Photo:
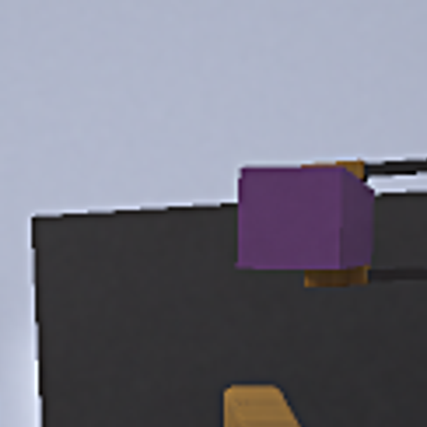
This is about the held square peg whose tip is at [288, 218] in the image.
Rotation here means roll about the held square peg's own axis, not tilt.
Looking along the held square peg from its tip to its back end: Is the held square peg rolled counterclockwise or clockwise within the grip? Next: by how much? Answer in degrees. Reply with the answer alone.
clockwise, 3°
